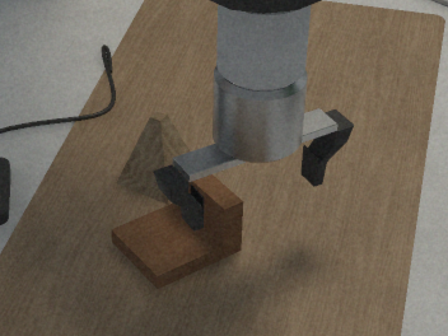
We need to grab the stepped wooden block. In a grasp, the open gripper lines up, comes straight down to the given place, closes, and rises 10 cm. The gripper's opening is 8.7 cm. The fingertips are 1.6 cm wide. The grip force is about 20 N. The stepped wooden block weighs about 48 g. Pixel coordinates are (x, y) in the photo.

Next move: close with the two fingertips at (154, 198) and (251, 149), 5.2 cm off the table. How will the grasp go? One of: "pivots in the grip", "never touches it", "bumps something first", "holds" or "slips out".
never touches it
